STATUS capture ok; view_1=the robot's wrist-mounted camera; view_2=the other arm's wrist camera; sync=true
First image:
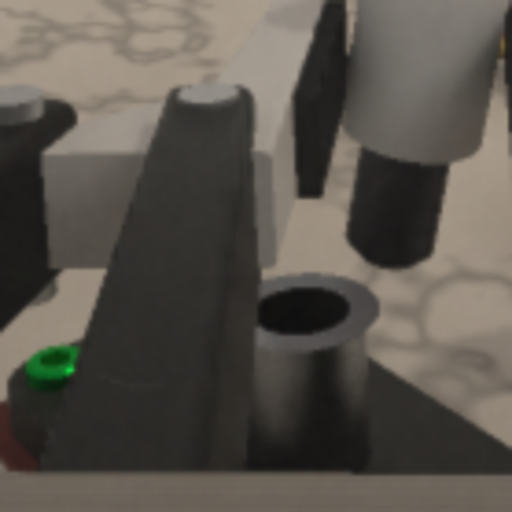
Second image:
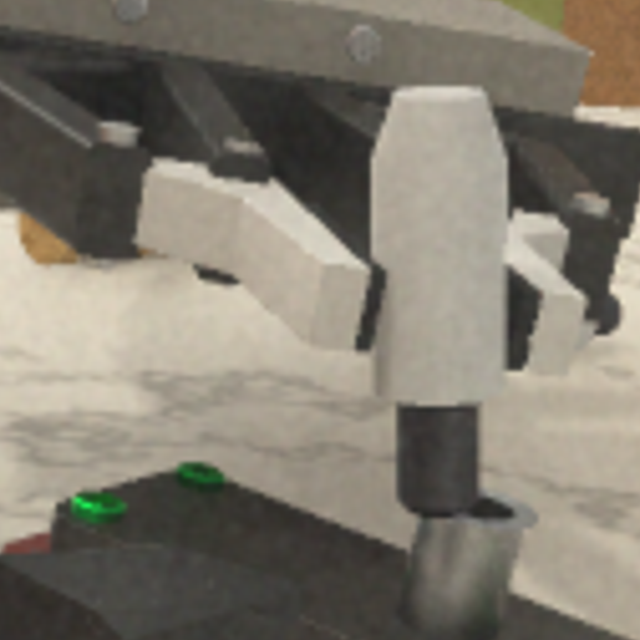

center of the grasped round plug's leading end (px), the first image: (387, 252)
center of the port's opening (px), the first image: (301, 310)
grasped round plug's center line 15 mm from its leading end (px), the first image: (412, 118)
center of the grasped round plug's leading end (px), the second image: (438, 509)
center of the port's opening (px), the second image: (475, 505)
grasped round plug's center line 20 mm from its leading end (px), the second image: (438, 333)
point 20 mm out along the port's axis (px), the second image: (514, 340)
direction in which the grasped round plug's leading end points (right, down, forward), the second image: [0.02, 0.90, 0.44]
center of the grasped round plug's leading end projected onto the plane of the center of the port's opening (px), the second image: (434, 525)
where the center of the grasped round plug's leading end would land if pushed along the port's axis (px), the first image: (388, 270)

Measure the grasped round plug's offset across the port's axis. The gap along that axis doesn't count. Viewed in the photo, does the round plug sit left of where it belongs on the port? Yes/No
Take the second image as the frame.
Yes

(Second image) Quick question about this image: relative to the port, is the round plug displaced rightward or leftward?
It's displaced leftward.

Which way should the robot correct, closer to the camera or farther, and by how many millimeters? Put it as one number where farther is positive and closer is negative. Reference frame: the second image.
+10.8 mm

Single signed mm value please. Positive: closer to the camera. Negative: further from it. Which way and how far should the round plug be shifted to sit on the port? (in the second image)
-10.8

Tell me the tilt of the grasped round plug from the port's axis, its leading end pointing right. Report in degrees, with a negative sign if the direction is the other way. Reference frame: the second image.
12

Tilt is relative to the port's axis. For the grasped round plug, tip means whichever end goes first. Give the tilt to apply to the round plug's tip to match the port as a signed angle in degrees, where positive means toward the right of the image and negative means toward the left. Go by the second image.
-12°
